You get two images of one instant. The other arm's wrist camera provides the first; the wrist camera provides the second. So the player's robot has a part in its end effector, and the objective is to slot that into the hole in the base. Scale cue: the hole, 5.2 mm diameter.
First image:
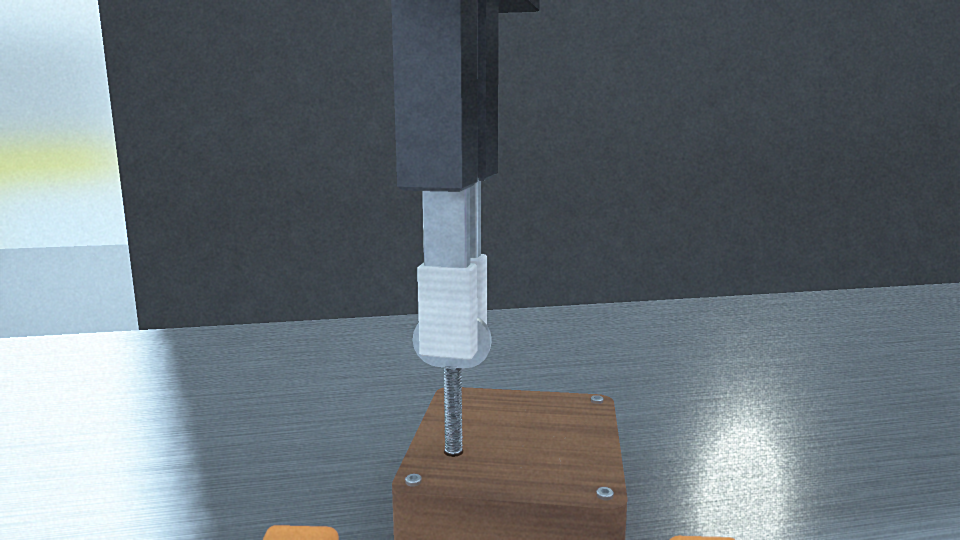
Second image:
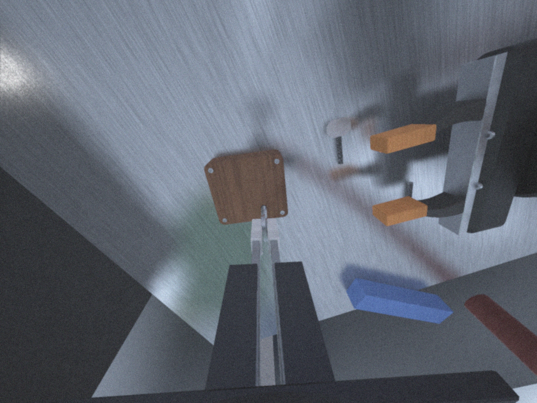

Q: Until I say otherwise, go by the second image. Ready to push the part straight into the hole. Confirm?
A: Yes. It's lined up and straight, so push it straight in.
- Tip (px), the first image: (453, 449)
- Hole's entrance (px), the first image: (453, 451)
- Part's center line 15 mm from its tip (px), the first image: (453, 400)
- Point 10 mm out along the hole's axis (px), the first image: (453, 418)
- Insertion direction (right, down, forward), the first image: [0.00, 0.97, 0.22]
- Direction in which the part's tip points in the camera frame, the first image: [0.00, 0.97, 0.22]
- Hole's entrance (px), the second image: (263, 207)
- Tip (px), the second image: (263, 207)
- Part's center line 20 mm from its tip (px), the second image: (264, 219)
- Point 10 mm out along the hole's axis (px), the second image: (264, 212)
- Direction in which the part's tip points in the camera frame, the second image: [-0.04, -0.45, 0.89]
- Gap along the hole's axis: 0.6 mm
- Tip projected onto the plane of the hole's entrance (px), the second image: (263, 207)
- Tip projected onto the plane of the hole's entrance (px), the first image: (453, 451)
